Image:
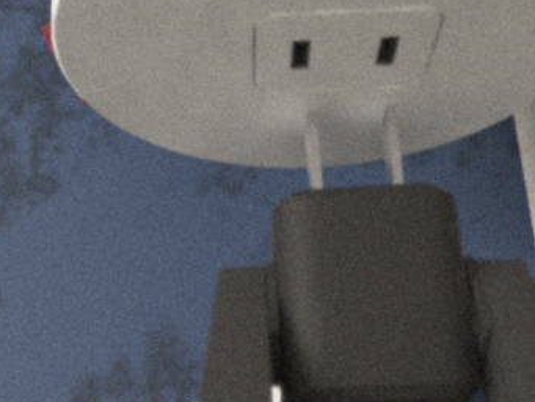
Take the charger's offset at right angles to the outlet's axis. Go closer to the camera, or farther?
Closer.
